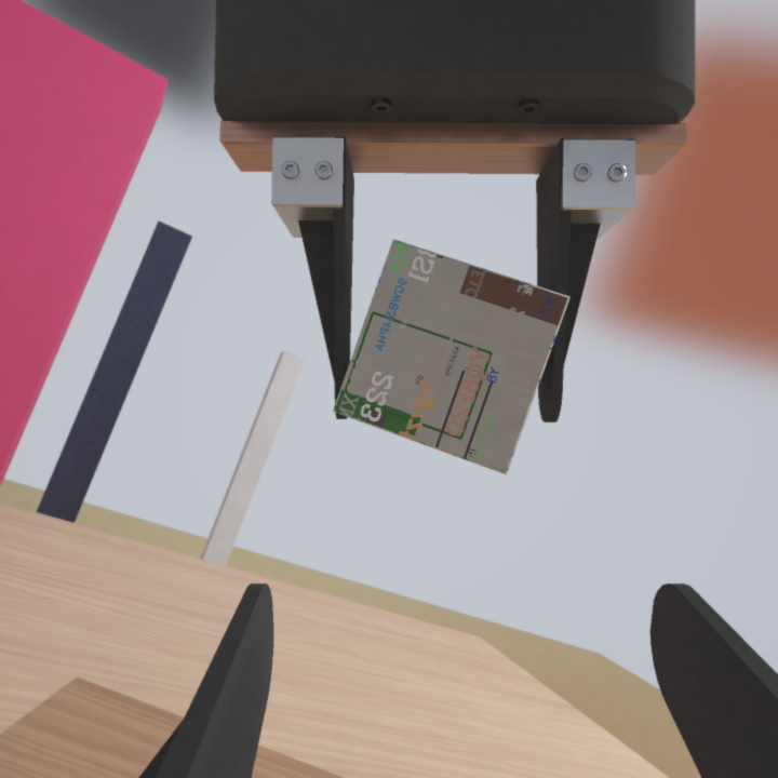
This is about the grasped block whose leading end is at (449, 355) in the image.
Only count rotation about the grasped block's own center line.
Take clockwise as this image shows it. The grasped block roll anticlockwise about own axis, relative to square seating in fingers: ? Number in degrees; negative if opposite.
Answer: -18.8
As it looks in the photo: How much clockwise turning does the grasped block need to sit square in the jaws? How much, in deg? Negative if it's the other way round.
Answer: -18.8
